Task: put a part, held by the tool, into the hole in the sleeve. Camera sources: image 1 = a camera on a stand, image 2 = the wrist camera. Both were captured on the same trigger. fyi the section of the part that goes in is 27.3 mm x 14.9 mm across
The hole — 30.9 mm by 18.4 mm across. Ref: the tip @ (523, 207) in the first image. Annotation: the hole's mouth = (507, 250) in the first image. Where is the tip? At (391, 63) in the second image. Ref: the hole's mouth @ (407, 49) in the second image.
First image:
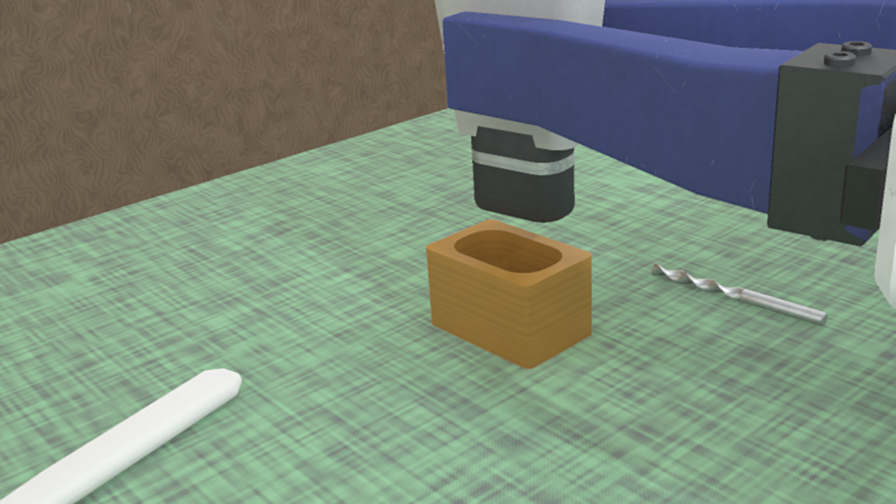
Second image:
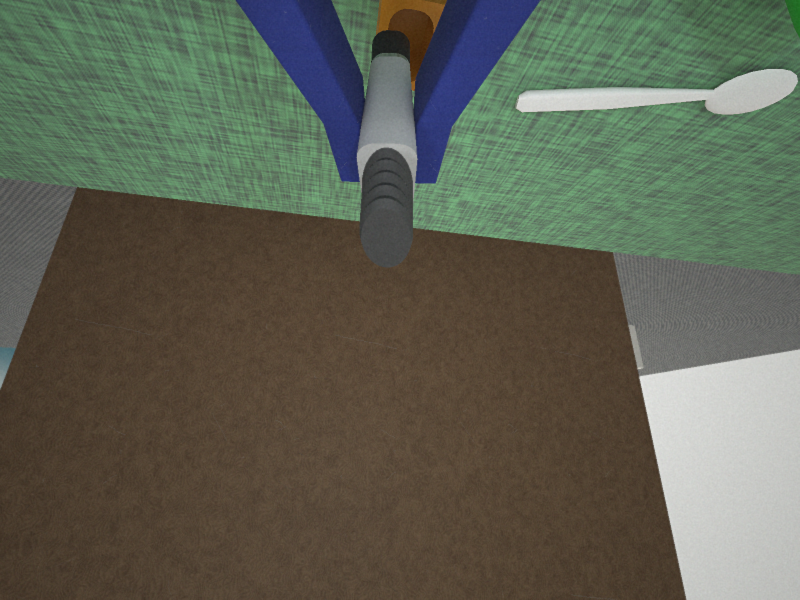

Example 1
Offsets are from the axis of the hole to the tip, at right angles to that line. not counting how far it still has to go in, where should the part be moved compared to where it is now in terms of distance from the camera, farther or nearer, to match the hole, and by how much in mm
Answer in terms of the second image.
farther, 1 mm
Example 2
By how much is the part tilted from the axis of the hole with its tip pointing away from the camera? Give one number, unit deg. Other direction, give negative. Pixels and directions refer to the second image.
0.0
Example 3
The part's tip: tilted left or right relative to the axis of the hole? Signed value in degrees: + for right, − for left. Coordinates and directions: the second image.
0.0
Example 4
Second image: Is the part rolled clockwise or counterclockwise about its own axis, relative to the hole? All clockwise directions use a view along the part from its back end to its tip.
counterclockwise
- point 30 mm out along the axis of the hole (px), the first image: (502, 141)
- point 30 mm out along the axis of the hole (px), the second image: (407, 102)
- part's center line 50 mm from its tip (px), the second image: (388, 161)
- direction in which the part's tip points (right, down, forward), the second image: [0.01, -0.94, 0.34]
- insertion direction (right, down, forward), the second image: [0.01, -0.94, 0.34]
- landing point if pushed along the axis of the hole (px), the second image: (391, 45)
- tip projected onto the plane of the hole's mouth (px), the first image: (525, 242)
